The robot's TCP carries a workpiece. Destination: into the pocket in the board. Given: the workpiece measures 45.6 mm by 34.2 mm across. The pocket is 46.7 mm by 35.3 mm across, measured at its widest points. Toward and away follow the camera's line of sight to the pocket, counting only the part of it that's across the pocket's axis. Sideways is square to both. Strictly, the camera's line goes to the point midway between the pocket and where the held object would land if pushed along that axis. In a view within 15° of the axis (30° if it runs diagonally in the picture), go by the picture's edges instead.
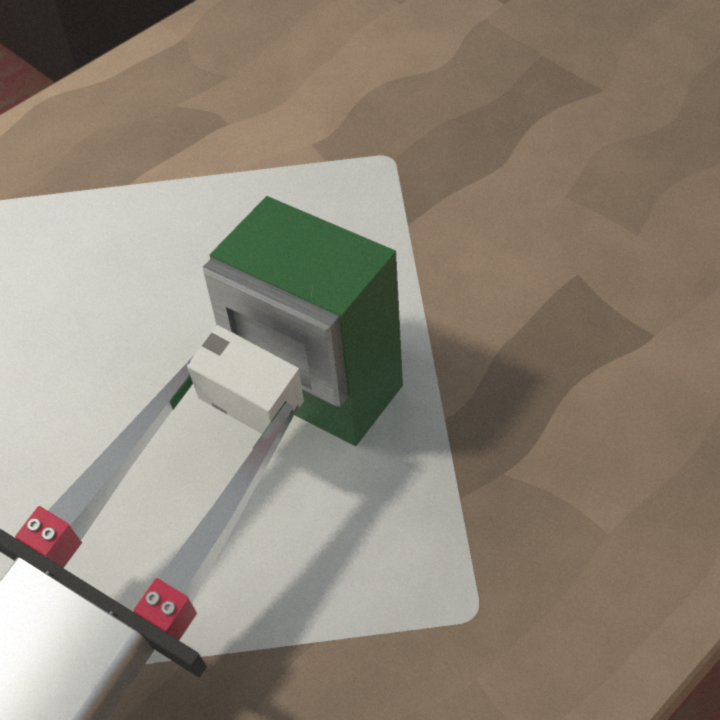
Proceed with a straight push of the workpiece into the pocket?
No. Swing the workpiece's tail end 5° to the left and 6° toward the viewer, pivoting on its leading end. Twist it 7° anticlockwise, as seen from its tail end. Move the workpiece 1.9 mm to the left and 3.7 mm away from the viewer. Then slide it straight in.
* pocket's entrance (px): (269, 348)
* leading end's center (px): (261, 362)
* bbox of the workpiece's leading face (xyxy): [218, 325, 303, 399]
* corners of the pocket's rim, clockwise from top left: (225, 306), (304, 344), (311, 390), (236, 352)
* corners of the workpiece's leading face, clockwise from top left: (218, 325), (298, 367), (303, 399), (227, 358)
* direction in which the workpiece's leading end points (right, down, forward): [0.52, -0.76, 0.39]
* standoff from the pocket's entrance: 10.2 mm
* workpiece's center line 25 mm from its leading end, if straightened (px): (230, 398)
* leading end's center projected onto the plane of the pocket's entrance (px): (274, 348)
